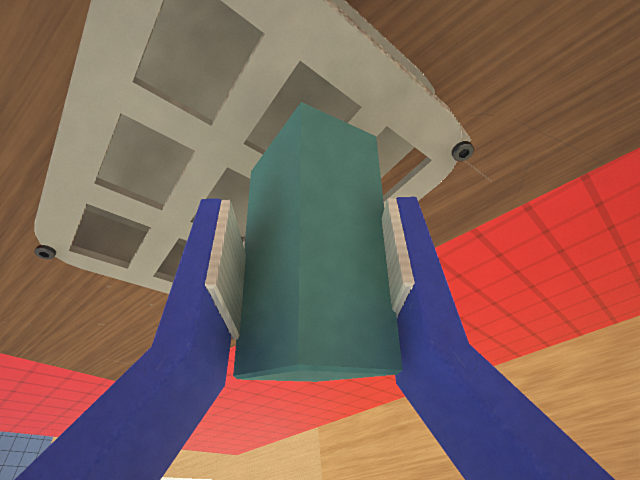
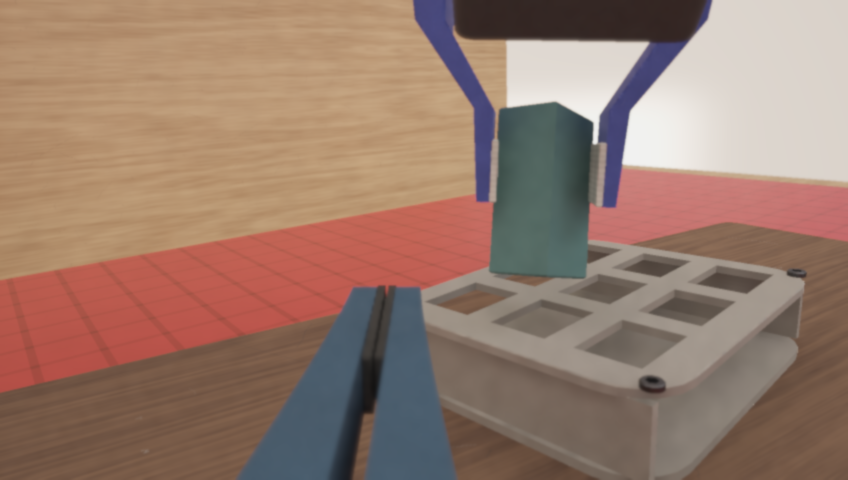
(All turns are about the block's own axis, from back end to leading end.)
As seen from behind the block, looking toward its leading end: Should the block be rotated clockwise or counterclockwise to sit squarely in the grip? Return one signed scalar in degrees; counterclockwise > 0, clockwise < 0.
31
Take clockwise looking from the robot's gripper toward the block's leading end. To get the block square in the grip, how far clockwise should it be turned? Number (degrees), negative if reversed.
-31
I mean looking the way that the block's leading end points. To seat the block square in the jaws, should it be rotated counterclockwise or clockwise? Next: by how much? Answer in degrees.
31 deg counterclockwise
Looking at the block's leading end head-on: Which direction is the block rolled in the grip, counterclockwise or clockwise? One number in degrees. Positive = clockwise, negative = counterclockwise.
-31
